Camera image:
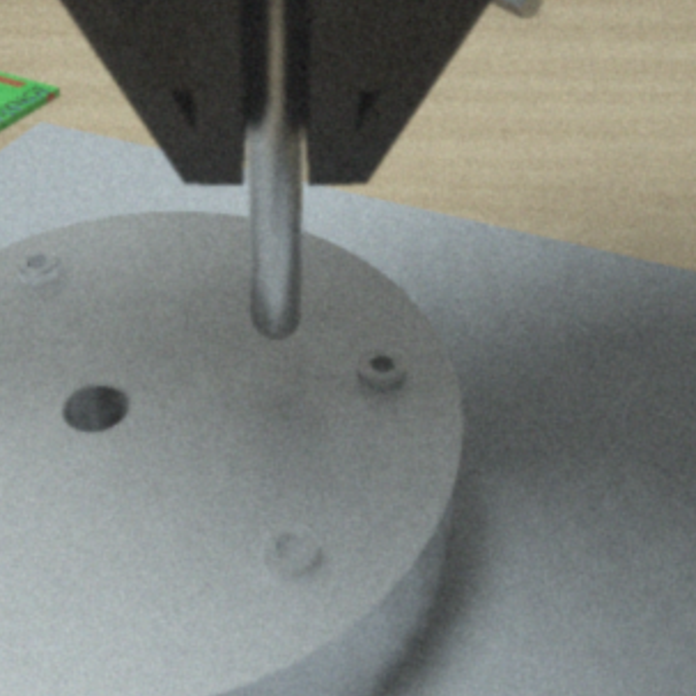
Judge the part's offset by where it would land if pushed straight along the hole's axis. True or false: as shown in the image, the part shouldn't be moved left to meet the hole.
False
